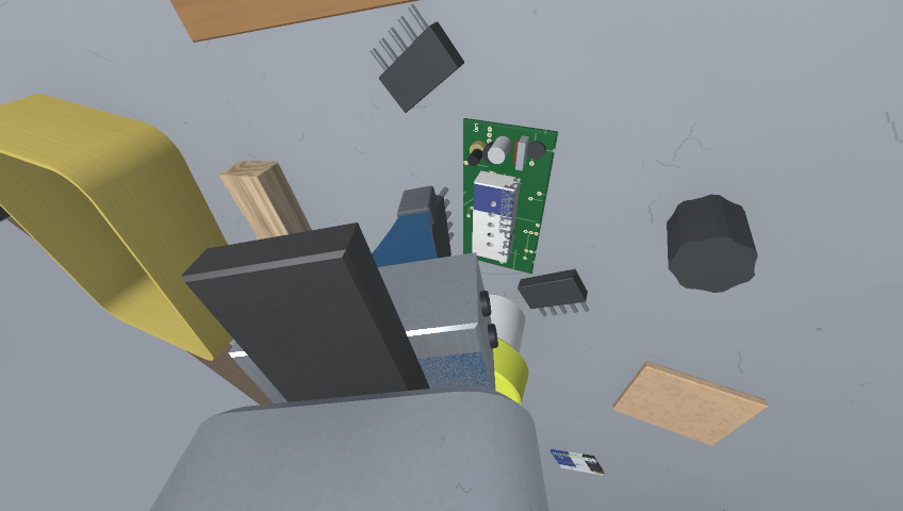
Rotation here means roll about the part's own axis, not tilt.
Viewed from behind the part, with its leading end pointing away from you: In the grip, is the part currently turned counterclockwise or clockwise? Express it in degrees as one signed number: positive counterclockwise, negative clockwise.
-9

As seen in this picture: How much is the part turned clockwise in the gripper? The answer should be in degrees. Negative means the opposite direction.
9

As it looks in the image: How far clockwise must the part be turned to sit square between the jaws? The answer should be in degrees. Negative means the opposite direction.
-9
